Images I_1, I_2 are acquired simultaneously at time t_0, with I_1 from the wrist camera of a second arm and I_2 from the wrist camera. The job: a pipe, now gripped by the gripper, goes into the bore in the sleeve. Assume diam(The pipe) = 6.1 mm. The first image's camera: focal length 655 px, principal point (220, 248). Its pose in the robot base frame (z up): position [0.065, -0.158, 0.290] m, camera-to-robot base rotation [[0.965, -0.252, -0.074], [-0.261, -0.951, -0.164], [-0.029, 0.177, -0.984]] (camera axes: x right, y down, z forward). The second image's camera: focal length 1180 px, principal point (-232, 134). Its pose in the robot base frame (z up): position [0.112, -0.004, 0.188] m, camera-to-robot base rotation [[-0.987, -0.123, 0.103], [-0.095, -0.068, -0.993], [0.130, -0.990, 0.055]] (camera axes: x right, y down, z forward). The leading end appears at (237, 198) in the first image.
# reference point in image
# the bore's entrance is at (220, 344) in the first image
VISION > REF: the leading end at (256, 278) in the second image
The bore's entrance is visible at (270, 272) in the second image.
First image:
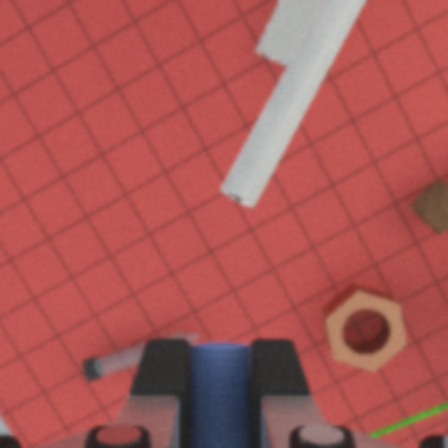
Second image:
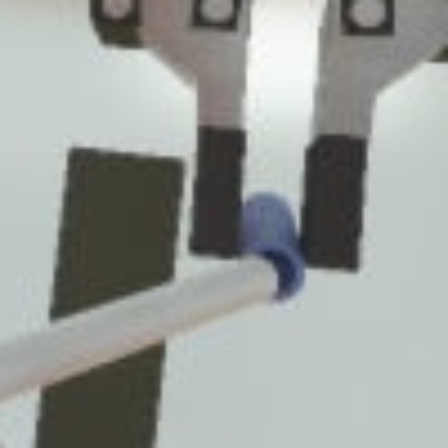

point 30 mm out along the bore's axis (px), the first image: (220, 163)
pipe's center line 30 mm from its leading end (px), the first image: (324, 36)
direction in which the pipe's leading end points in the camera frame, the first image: [-0.48, 0.88, -0.07]
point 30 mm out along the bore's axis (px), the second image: (276, 332)
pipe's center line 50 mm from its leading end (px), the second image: (22, 362)
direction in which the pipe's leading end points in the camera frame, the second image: [0.76, -0.10, 0.64]
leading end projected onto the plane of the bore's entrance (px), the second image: (254, 238)
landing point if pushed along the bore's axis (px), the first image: (237, 347)
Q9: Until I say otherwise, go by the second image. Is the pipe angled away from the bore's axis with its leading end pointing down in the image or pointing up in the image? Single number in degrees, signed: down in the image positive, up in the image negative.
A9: 0
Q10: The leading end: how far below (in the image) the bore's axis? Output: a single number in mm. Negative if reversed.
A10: -5.1
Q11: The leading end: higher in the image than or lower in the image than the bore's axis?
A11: higher
